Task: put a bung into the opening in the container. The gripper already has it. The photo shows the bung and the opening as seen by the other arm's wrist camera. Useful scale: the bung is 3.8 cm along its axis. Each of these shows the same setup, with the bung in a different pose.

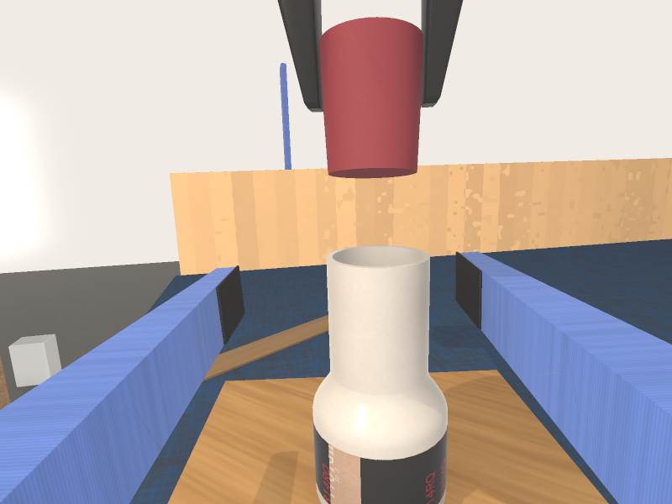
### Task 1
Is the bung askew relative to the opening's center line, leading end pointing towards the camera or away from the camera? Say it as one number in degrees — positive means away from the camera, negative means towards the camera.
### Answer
-8
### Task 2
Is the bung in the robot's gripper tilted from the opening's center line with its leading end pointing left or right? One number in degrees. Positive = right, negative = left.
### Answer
0
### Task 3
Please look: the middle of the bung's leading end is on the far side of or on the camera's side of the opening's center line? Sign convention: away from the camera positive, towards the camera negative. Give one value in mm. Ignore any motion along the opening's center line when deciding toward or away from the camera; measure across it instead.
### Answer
-2.0
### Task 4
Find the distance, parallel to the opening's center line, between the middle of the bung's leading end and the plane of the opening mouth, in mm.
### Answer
25.4 mm

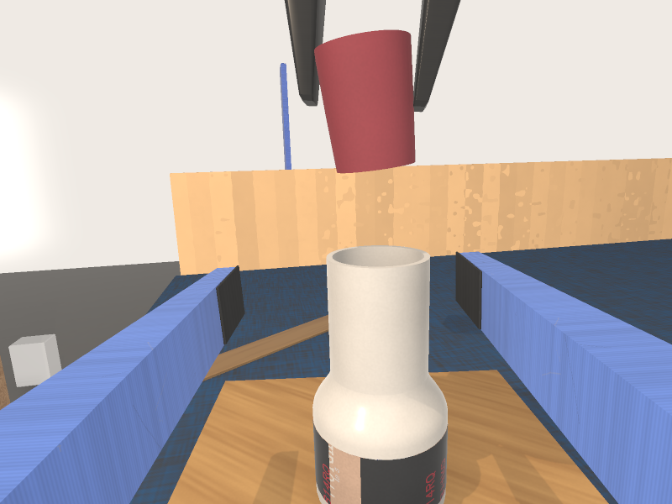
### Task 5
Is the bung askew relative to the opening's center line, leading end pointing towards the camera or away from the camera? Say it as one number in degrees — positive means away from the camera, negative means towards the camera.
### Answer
+4
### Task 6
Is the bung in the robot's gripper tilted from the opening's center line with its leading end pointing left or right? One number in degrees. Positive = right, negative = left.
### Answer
+6
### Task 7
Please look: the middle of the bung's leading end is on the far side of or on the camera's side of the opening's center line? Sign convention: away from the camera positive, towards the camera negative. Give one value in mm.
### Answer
+13.6
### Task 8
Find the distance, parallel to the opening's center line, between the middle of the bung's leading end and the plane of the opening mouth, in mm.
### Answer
27.3 mm

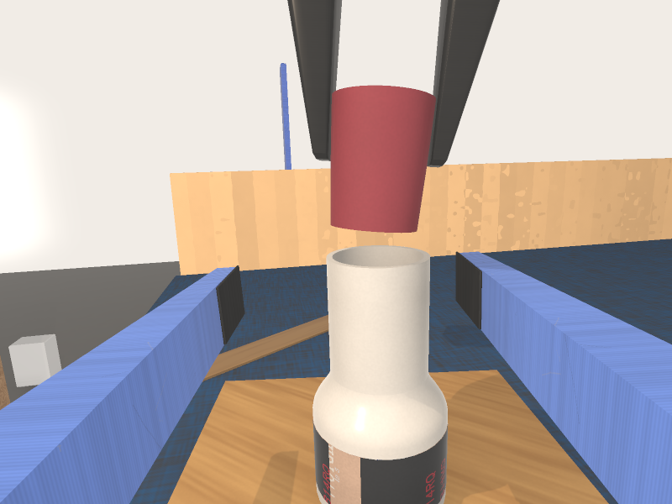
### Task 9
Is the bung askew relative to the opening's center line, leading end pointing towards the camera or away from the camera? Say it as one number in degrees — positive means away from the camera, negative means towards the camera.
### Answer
-3
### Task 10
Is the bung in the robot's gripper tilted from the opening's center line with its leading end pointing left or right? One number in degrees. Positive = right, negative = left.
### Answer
-5
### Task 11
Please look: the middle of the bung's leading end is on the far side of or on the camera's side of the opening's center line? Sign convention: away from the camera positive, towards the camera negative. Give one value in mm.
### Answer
-2.3
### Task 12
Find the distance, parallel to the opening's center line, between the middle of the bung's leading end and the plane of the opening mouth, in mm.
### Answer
9.3 mm

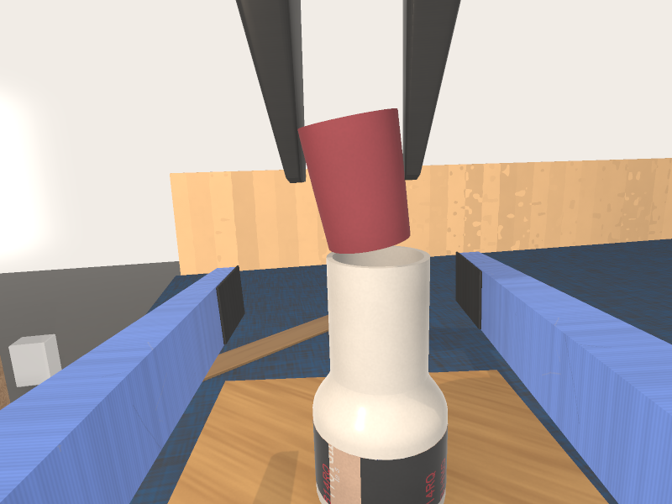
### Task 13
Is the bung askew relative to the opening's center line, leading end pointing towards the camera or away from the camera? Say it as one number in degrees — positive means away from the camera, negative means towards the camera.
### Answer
+3
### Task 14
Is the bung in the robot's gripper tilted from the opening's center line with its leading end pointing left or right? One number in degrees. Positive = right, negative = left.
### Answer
+9
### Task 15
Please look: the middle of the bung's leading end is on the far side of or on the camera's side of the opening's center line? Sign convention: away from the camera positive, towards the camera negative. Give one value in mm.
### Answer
+2.5
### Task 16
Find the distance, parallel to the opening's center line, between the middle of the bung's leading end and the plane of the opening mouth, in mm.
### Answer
4.3 mm

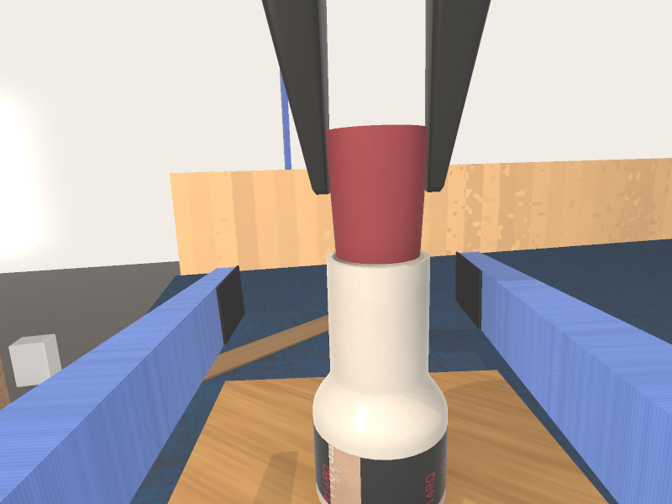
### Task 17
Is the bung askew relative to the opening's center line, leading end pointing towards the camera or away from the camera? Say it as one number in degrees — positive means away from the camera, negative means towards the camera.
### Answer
0
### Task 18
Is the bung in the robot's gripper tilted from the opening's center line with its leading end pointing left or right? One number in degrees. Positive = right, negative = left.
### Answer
0
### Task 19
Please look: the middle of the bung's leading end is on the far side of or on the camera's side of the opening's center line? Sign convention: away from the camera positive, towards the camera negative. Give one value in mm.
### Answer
0.0
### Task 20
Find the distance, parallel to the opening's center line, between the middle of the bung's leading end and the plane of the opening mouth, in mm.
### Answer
0.4 mm

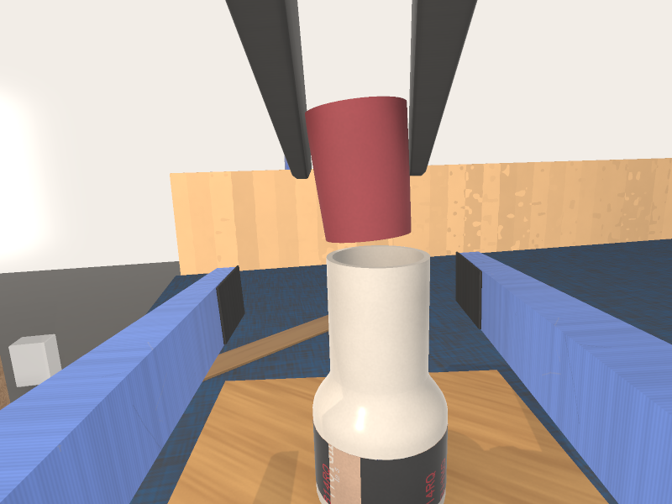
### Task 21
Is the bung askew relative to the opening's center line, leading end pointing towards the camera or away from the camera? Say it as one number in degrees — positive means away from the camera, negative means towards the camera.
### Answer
-3
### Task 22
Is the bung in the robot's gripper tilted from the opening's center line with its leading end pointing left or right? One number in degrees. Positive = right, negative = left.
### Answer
+5
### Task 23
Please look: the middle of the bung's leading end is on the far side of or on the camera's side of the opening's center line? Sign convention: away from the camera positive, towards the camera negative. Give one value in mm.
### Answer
-1.7
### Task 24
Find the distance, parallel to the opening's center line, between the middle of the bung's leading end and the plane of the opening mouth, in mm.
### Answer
6.7 mm

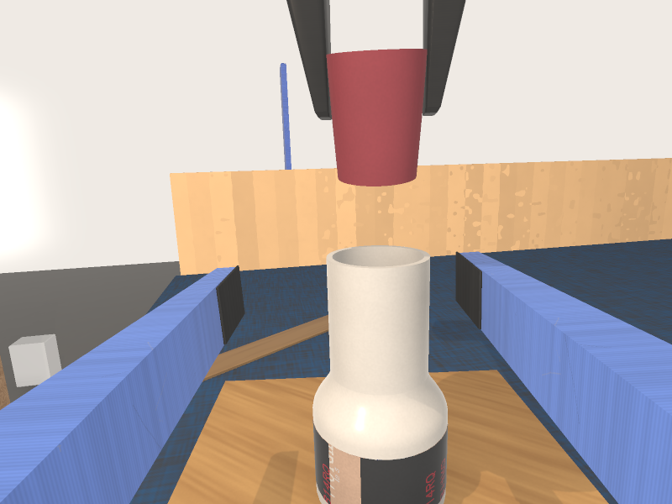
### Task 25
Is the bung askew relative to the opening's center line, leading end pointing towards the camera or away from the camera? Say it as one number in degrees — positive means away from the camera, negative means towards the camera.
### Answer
+12
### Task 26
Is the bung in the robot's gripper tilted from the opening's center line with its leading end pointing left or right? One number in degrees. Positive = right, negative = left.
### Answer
0
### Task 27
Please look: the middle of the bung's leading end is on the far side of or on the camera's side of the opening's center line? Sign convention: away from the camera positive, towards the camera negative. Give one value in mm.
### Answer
+14.2
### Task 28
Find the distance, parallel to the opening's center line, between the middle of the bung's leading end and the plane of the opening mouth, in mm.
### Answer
24.1 mm

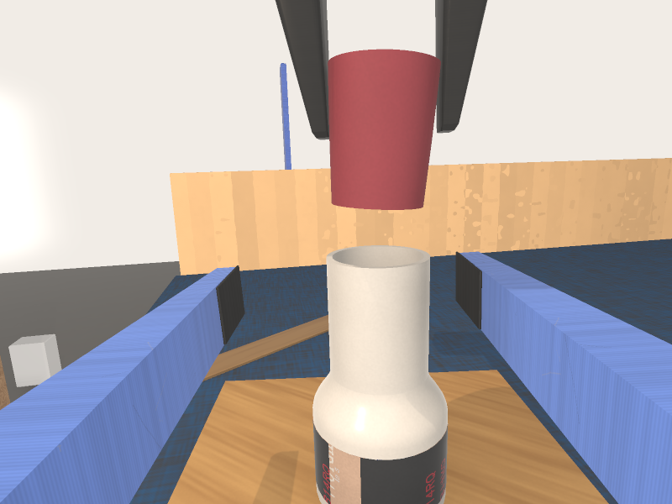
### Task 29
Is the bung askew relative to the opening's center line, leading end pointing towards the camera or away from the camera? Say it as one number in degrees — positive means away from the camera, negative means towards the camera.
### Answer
0
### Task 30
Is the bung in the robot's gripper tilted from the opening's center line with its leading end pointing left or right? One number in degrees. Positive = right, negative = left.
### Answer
-3
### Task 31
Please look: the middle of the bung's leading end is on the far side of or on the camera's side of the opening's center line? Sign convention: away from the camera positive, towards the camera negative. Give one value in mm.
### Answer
-7.4
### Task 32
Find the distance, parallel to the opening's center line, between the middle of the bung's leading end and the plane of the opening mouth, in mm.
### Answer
16.7 mm
